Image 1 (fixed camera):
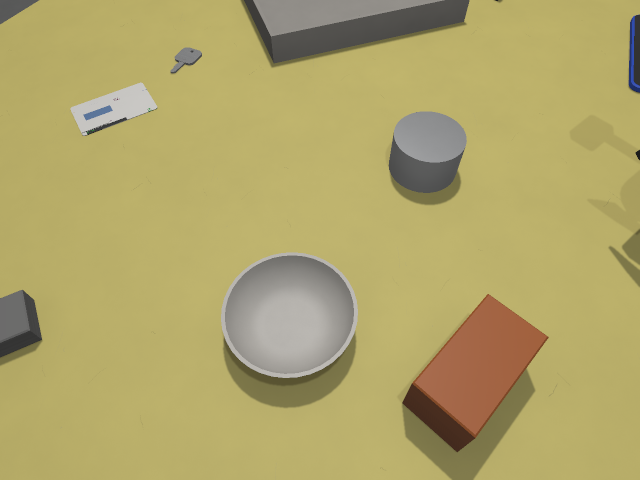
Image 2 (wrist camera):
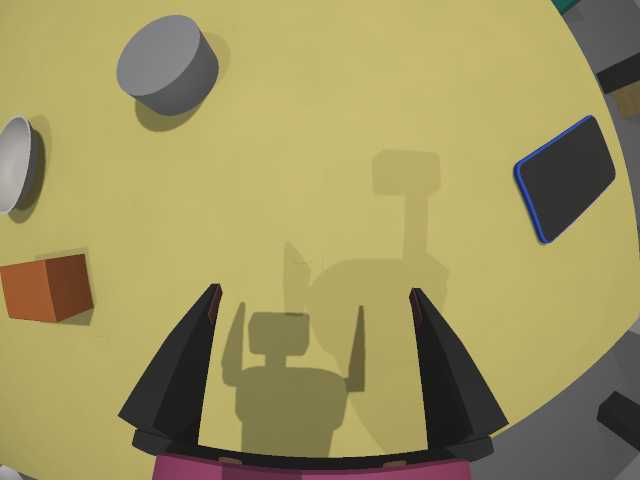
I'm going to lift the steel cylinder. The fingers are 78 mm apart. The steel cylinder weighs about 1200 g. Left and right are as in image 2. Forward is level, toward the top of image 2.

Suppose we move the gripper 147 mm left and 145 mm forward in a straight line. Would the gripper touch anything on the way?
No.
